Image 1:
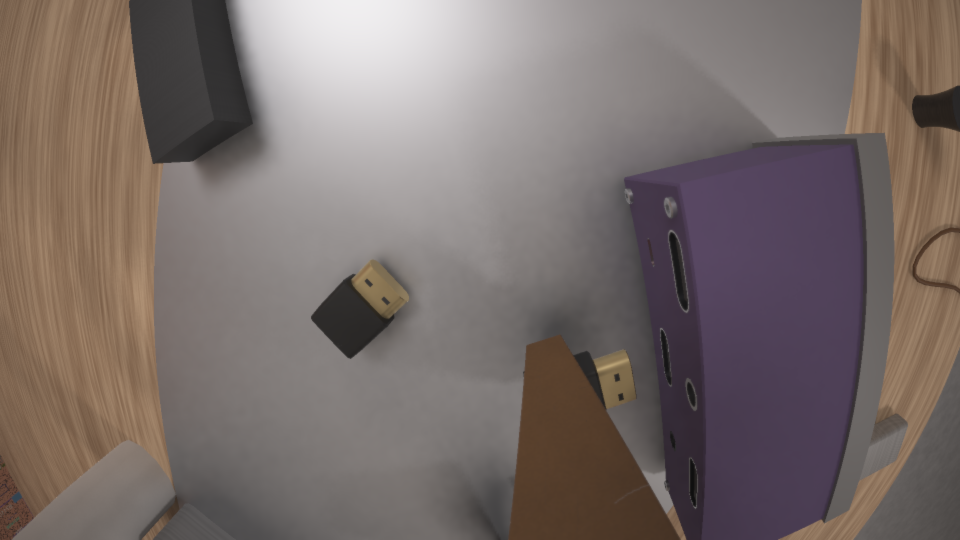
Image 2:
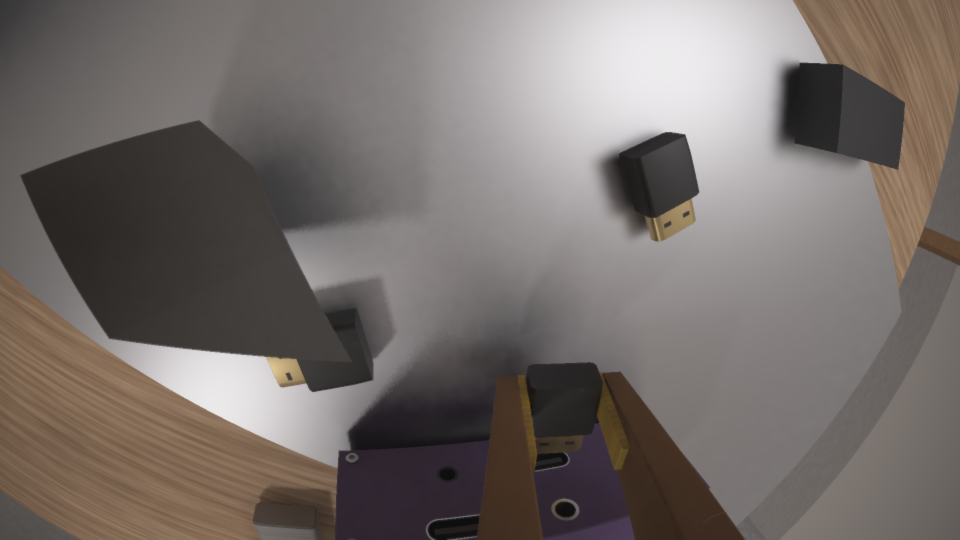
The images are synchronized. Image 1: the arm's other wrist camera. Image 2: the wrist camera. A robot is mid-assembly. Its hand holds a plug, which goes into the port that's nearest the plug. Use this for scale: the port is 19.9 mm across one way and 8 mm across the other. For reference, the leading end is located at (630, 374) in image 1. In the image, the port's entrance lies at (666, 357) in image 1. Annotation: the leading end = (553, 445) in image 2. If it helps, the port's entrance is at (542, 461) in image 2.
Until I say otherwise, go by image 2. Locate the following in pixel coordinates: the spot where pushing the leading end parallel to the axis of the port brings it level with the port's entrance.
(547, 470)
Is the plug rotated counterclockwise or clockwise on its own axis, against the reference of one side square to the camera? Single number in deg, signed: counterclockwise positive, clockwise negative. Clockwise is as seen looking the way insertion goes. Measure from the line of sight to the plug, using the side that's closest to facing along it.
+15
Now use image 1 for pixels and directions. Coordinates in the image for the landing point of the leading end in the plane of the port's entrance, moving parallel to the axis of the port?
(670, 363)
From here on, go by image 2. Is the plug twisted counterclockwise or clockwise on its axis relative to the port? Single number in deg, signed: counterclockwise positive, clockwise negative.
-12
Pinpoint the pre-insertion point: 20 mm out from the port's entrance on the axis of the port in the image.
(551, 422)
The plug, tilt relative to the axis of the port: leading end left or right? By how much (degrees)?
2° right
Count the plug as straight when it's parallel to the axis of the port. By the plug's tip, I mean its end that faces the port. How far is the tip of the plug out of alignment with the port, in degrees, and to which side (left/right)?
2 degrees, right
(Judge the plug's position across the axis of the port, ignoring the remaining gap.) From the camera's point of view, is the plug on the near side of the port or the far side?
The near side.
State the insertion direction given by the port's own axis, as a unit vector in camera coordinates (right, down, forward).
[-0.05, 0.93, 0.36]
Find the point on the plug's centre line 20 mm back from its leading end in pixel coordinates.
(560, 403)
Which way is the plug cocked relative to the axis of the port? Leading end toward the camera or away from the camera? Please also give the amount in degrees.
4° away
